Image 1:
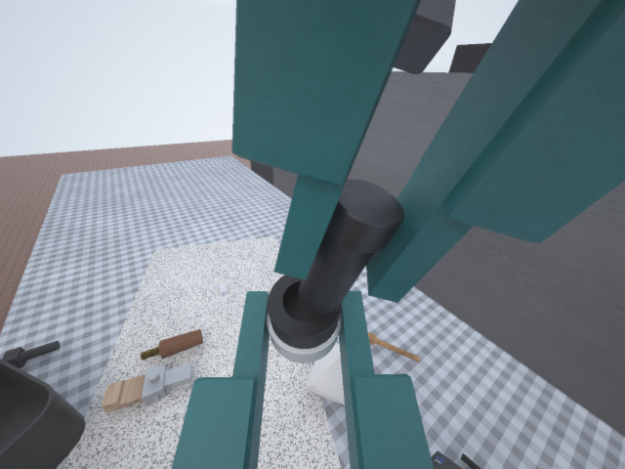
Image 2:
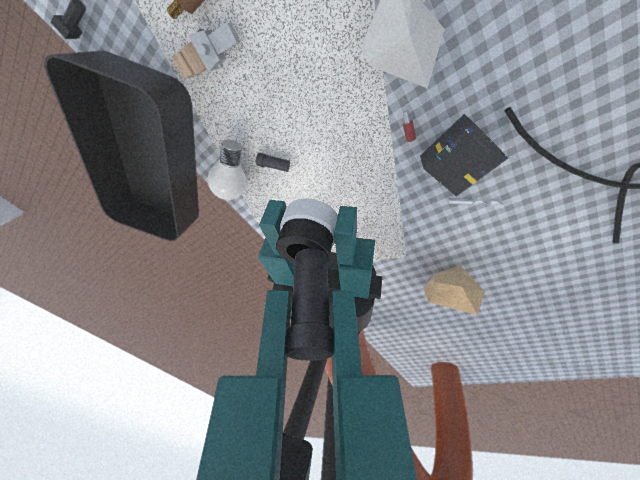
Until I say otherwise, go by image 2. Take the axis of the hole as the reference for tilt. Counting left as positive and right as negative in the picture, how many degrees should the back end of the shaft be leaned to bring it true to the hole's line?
11°

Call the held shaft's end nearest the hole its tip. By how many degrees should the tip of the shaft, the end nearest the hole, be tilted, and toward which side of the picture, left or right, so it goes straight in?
11° to the right

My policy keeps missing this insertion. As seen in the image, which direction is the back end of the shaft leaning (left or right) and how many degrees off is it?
Right, 11 degrees

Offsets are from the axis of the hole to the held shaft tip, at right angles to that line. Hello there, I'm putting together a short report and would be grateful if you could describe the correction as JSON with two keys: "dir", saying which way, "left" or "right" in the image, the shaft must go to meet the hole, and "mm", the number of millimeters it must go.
{"dir": "left", "mm": 4.8}

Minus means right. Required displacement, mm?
4.8 mm

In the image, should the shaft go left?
Yes

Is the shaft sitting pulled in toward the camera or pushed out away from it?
Pulled in toward the camera, 1.9 mm.

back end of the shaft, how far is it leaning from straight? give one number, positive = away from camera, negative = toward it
-6°
